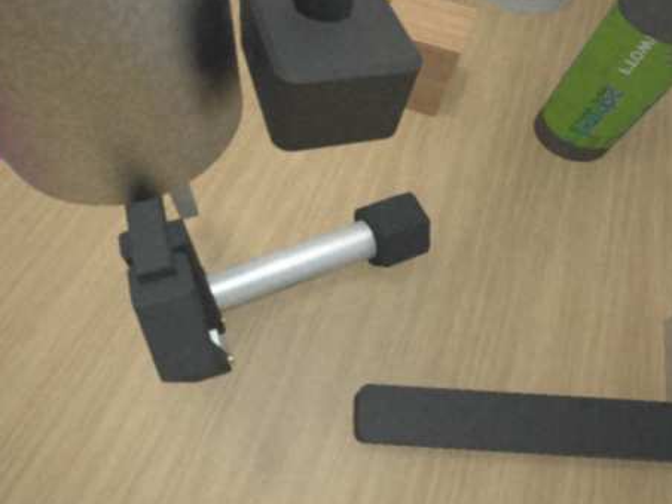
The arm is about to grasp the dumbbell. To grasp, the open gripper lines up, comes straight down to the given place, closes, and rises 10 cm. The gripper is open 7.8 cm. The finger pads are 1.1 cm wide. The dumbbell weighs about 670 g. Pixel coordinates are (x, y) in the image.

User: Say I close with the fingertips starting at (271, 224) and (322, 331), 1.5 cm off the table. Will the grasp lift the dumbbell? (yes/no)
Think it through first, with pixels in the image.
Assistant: Way in: clear.
The fingers overlap it by 1.6 cm from their tips.
Width at the pads: 2.3 cm
Once gripped, the pads press on it head-on.
Weight: about 670 g
Center of mass: (292, 265), 0.1 cm horizontally from the middle of where it's gripped
The pads can hold that.
Answer: yes
